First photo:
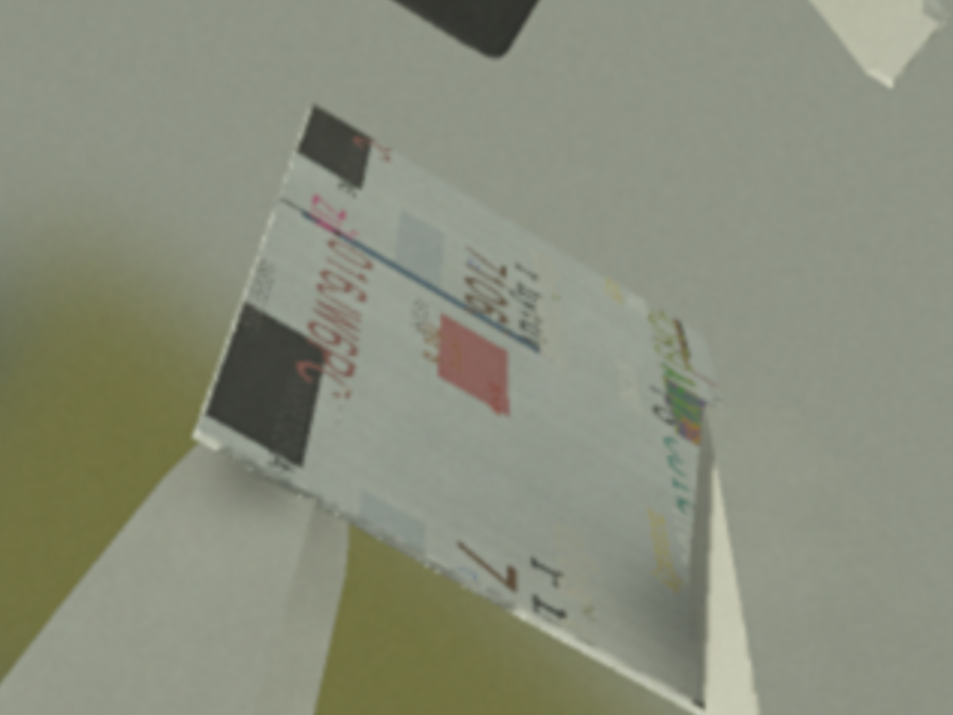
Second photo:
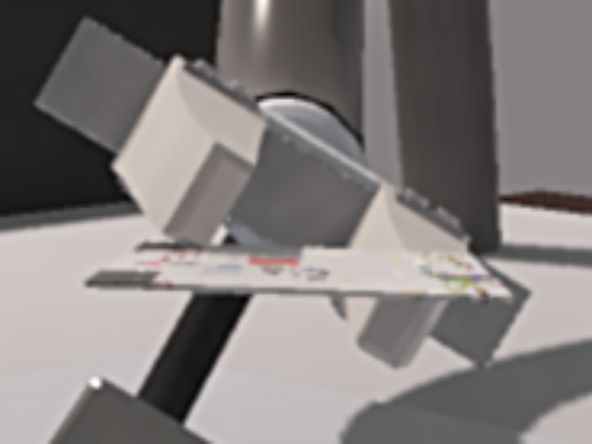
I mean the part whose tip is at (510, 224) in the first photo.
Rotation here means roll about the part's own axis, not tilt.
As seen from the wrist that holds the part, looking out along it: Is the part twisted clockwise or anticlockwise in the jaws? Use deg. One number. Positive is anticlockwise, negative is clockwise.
-30
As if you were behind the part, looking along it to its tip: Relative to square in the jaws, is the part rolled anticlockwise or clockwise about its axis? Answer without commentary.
Clockwise
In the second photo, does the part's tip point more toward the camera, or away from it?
Toward
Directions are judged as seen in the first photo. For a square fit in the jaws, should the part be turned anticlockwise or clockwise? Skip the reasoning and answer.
Anticlockwise
